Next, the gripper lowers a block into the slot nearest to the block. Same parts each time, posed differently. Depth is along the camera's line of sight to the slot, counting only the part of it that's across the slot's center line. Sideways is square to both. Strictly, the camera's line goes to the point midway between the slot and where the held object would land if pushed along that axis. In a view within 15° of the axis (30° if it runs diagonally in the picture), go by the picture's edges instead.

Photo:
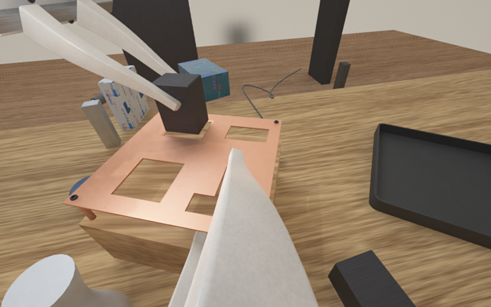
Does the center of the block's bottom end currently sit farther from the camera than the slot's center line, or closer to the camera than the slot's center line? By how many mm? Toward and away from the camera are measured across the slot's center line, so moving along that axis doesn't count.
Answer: 0.0 mm
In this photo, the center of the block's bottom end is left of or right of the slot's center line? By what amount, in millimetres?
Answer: 0.0 mm
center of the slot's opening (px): (188, 127)
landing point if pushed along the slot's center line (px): (188, 127)
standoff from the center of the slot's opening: 2.5 mm

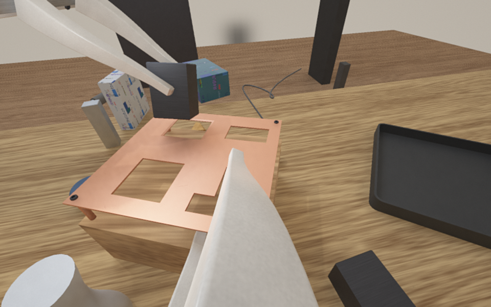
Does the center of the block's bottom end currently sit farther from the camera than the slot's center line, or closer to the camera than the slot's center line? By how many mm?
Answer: farther, 4.5 mm
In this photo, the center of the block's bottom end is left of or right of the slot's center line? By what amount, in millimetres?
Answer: left, 7.6 mm
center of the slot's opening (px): (188, 127)
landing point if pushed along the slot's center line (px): (180, 127)
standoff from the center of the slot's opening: 13.7 mm

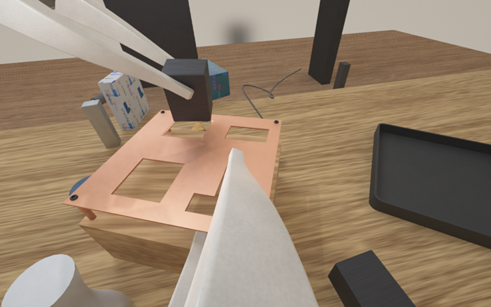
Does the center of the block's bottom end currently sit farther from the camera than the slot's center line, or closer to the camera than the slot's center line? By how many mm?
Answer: farther, 2.6 mm
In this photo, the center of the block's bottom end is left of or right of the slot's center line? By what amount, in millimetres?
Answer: right, 9.4 mm
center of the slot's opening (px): (188, 127)
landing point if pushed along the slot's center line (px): (196, 124)
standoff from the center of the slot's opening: 14.6 mm

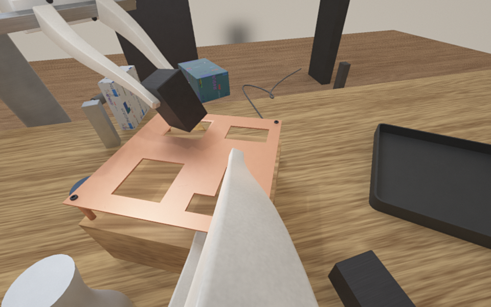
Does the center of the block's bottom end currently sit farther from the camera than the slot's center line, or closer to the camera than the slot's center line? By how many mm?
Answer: farther, 0.5 mm
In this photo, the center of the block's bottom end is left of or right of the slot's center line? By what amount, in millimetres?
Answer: right, 1.8 mm
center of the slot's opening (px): (188, 127)
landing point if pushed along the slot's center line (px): (190, 127)
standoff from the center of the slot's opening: 8.8 mm

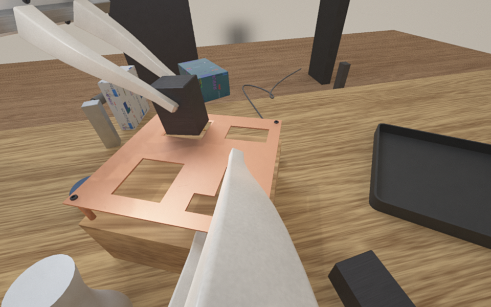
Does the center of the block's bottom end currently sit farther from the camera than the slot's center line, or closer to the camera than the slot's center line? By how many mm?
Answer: closer, 2.8 mm
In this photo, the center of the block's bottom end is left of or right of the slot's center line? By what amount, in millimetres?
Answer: right, 0.2 mm
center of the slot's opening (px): (188, 127)
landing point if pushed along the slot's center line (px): (189, 129)
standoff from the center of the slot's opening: 1.9 mm

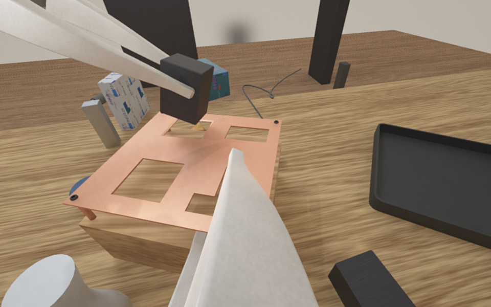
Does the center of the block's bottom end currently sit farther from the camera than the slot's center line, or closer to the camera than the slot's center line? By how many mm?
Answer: farther, 0.2 mm
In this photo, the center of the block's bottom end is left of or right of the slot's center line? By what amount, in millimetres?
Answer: left, 0.1 mm
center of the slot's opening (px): (188, 127)
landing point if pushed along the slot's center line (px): (188, 127)
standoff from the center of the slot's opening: 17.7 mm

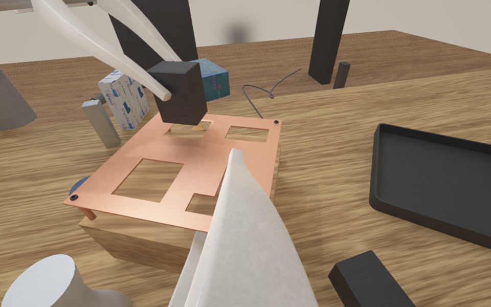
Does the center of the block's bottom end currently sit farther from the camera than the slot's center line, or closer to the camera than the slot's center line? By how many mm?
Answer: closer, 1.4 mm
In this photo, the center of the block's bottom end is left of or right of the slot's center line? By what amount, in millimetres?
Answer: right, 0.5 mm
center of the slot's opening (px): (188, 127)
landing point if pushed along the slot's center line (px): (189, 128)
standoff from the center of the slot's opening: 13.7 mm

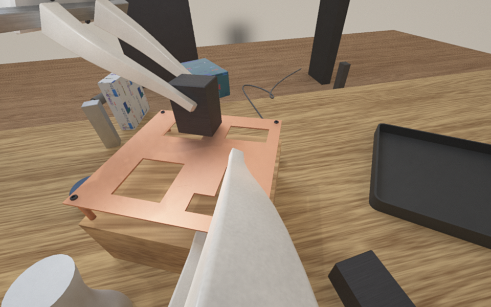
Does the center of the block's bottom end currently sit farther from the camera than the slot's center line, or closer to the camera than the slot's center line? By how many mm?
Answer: closer, 8.6 mm
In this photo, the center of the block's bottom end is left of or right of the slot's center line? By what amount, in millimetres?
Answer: right, 12.8 mm
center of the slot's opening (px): (188, 127)
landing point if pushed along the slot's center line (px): (201, 129)
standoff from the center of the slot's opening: 2.3 mm
